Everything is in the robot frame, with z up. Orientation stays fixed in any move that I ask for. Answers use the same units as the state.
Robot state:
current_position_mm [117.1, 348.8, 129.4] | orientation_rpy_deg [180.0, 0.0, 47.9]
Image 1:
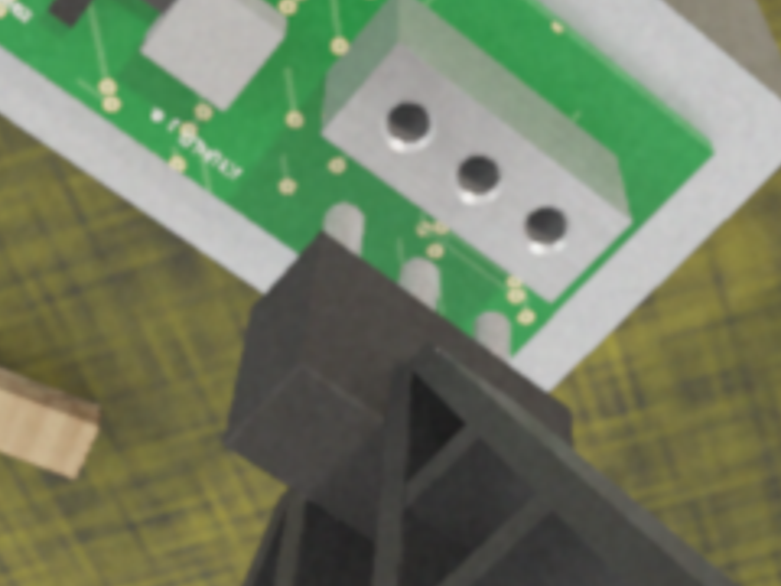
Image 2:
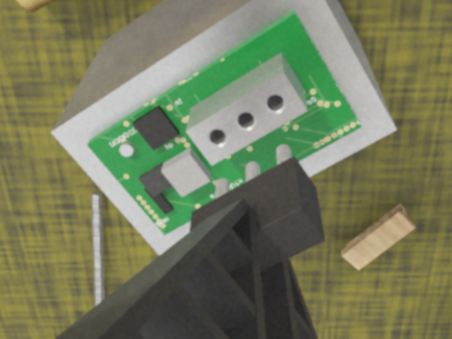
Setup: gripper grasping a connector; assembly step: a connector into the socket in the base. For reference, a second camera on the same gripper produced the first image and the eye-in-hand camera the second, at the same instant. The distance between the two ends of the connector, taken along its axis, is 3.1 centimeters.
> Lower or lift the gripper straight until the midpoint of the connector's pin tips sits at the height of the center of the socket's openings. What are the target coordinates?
[117.1, 348.8, 118.1]
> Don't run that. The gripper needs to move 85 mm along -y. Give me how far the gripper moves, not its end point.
[0.0, -85.0, 0.0]
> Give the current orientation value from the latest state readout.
[180.0, 0.0, 47.9]
